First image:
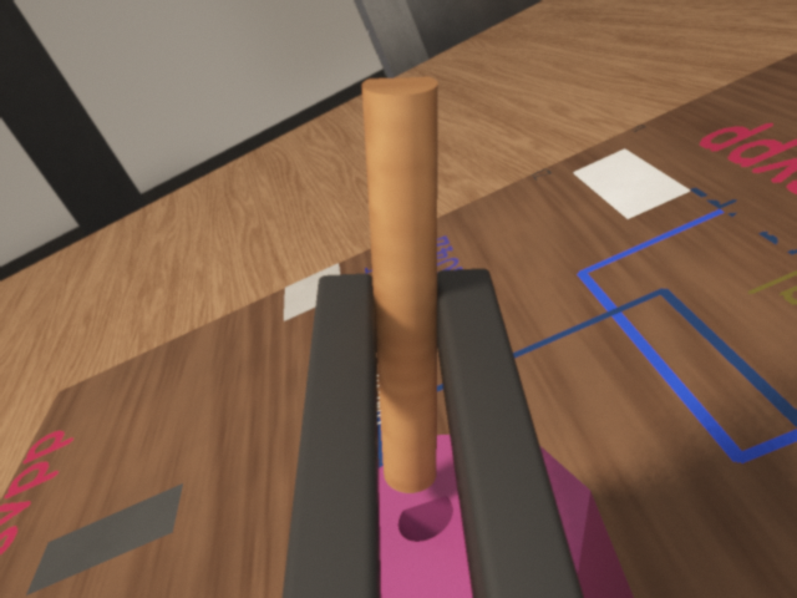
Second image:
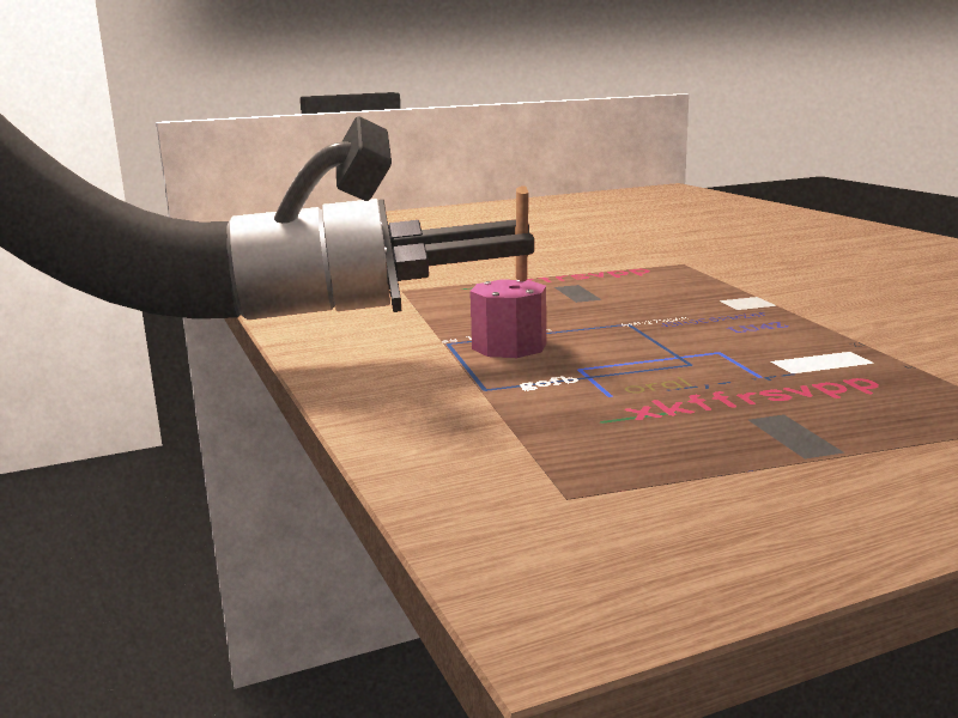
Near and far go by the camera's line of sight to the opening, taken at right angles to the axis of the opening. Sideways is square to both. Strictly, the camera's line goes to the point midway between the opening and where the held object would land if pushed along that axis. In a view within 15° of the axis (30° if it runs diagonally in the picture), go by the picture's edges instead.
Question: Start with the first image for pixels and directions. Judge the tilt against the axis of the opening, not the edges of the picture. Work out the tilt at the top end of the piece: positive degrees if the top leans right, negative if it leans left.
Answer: +19°
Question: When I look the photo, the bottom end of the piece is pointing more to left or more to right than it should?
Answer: left
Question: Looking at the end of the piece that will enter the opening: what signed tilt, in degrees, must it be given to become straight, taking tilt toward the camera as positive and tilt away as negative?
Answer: 11°
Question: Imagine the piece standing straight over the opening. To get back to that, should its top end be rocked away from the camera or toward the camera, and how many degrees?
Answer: Away from the camera, 11 degrees.
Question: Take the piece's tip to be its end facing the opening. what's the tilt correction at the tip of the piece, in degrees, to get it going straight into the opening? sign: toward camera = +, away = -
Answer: +11°
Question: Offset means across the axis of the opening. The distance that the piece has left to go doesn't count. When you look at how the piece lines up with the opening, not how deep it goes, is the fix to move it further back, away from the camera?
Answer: No
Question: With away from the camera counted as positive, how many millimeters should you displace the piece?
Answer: -4.5 mm
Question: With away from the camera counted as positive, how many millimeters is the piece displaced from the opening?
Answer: 4.5 mm
